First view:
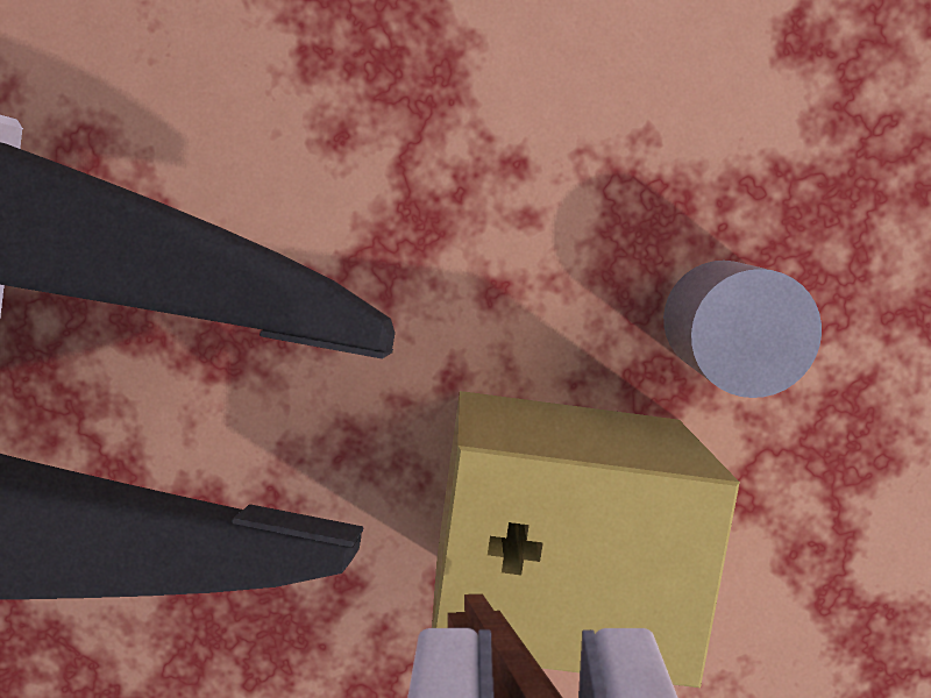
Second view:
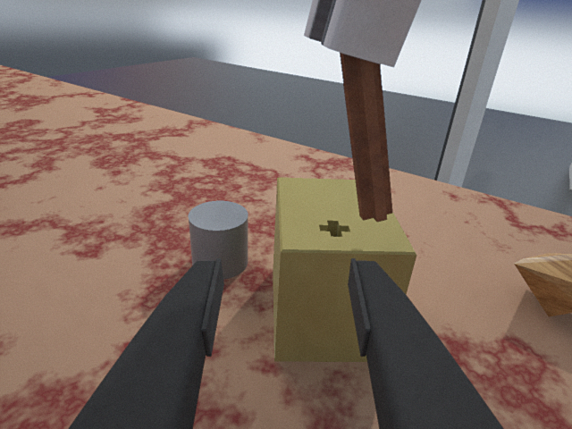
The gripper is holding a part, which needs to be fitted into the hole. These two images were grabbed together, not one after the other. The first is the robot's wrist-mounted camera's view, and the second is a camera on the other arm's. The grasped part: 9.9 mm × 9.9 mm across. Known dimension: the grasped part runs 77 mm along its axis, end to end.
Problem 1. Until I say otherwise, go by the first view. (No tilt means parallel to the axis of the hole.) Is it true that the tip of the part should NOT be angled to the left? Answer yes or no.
yes
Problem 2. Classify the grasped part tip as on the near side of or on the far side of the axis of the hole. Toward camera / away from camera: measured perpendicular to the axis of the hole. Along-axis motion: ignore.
Far side
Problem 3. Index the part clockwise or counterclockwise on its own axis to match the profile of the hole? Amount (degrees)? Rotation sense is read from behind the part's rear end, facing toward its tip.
7.6° clockwise
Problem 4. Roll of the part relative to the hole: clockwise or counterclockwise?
Counterclockwise
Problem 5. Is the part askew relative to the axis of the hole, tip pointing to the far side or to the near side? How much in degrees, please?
12.4° to the far side
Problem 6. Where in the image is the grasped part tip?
(473, 620)
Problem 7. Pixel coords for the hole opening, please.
(515, 548)
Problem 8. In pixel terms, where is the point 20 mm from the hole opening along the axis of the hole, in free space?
(521, 592)
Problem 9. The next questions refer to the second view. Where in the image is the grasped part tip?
(376, 215)
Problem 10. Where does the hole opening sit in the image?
(334, 228)
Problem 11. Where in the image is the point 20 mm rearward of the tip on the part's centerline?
(369, 155)
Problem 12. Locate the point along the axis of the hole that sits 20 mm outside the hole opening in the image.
(341, 175)
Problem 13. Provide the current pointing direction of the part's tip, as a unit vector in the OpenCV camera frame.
[0.19, 0.89, 0.42]
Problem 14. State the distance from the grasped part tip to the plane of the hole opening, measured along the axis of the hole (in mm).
10
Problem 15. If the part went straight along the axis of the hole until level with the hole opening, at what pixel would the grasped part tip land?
(371, 239)
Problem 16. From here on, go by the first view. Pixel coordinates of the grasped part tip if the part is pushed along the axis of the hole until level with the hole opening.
(473, 598)
